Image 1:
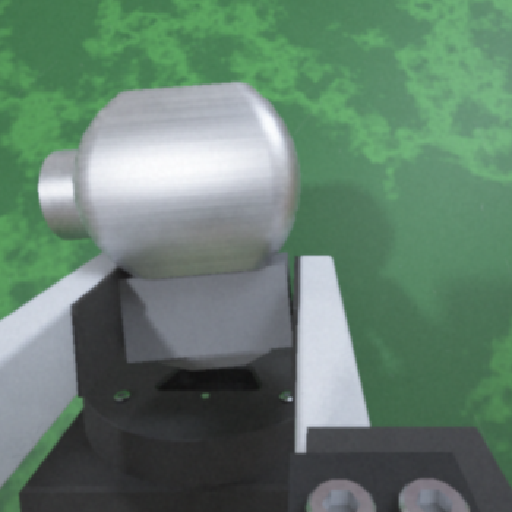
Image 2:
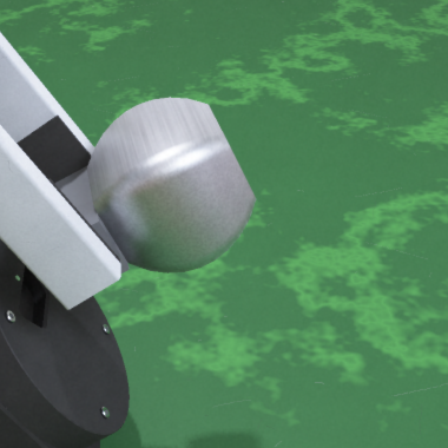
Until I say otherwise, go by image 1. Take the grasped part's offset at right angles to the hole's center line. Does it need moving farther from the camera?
Yes.
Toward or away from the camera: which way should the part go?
Away from the camera
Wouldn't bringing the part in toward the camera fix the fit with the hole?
No
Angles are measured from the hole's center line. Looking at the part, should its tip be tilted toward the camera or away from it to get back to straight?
away
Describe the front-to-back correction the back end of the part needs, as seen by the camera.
Leaning toward the camera
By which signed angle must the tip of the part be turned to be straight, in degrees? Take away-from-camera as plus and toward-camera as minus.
+9.3°
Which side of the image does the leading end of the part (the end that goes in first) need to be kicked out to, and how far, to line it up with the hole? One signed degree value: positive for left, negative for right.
4.8°
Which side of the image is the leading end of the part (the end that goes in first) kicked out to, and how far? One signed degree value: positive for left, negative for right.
-4.8°
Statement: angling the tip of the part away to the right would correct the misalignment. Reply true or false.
false
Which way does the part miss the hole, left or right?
right
